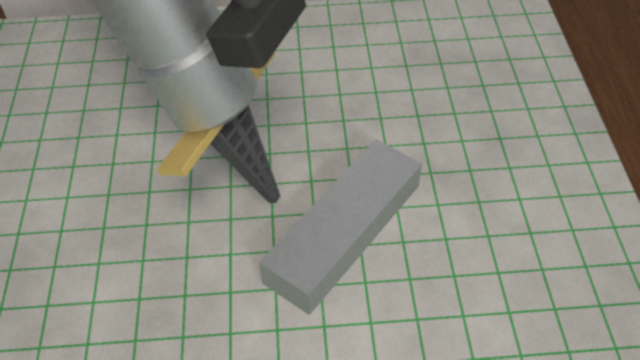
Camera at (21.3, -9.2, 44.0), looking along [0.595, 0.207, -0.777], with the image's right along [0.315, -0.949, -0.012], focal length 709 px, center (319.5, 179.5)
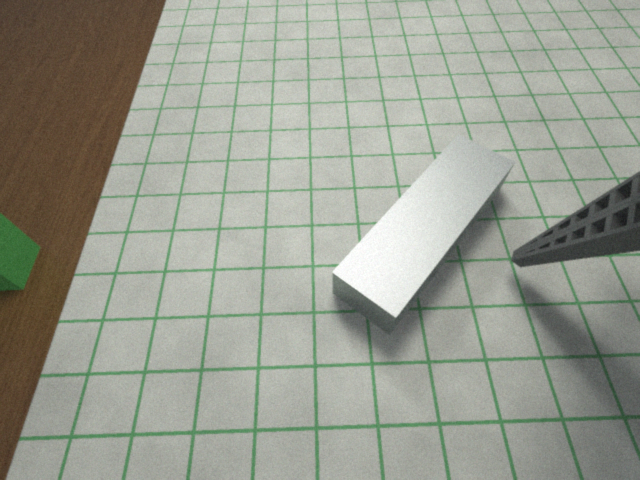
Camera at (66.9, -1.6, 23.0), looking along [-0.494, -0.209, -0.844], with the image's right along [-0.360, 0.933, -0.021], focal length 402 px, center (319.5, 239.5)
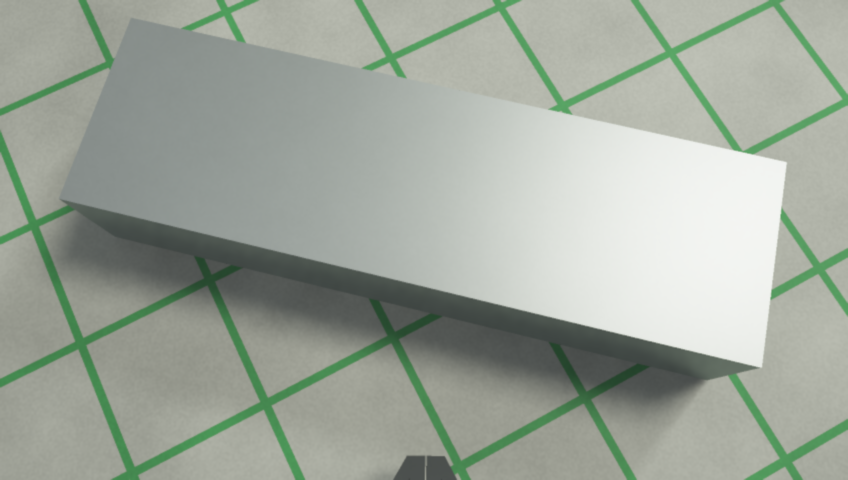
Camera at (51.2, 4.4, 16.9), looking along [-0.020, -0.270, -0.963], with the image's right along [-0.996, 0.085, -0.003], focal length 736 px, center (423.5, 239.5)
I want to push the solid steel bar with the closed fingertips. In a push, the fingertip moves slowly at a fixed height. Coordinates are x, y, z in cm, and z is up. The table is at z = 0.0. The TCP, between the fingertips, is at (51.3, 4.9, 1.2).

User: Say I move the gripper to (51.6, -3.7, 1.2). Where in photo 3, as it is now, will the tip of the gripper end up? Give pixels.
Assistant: (378, 90)

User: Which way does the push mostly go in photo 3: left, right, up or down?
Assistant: up

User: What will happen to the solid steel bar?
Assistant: It slides, and turns clockwise by about 25° (seen from above).
